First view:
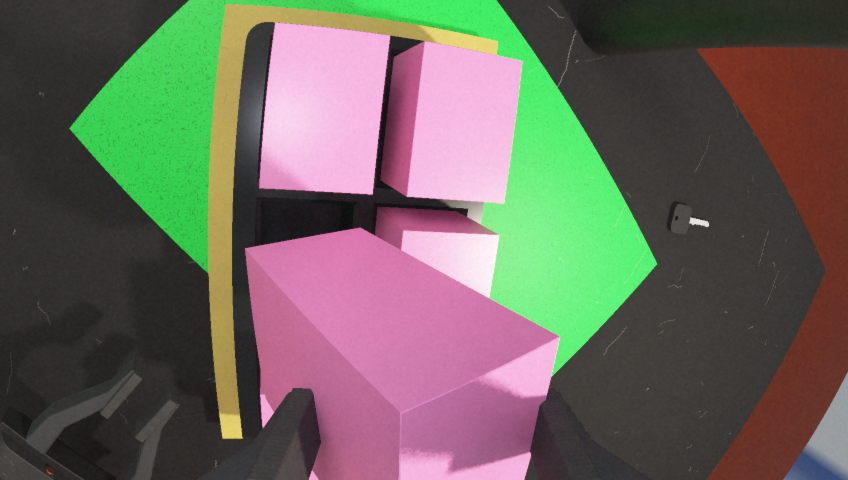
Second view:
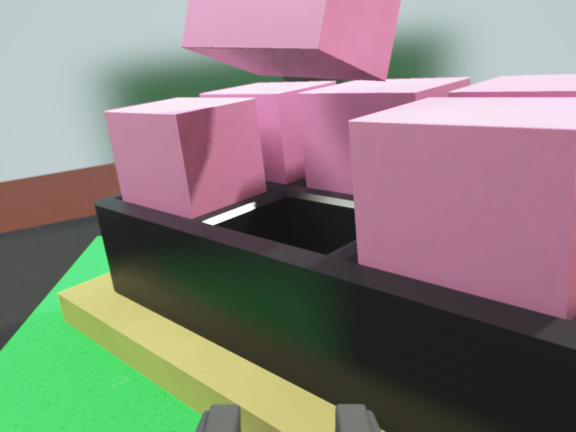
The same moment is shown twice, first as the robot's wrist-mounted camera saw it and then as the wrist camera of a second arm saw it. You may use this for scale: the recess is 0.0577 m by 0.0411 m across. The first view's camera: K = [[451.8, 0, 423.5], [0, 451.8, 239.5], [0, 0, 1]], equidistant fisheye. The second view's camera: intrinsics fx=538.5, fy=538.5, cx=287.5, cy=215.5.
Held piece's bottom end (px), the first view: (309, 316)
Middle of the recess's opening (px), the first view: (304, 267)
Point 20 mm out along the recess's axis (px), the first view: (307, 283)
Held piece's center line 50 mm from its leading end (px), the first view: (392, 399)
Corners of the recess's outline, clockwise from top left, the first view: (260, 201), (354, 206), (346, 326), (259, 325)
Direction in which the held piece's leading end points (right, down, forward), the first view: [-0.60, -0.29, 0.74]
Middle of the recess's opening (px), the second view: (302, 216)
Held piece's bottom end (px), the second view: (282, 64)
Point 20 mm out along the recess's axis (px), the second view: (297, 162)
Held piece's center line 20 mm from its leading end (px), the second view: (293, 2)
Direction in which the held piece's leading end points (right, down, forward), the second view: [-0.17, 0.98, 0.10]
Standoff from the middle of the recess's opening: 5.3 cm
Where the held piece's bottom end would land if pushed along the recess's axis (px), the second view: (299, 217)
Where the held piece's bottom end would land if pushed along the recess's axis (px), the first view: (301, 266)

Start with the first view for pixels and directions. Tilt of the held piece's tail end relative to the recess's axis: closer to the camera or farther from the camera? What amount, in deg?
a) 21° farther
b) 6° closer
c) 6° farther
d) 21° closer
c

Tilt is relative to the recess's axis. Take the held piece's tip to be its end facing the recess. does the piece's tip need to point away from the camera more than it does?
yes

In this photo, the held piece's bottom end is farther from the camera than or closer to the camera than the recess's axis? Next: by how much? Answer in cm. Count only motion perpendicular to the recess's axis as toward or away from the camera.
Closer, 0.1 cm

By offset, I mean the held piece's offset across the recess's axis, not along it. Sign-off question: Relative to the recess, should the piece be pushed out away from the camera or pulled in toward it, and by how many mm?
Out away from the camera, 1 mm

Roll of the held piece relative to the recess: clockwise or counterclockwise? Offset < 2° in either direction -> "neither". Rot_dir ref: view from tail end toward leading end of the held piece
Counterclockwise

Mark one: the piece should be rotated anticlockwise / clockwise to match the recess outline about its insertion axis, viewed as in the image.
clockwise
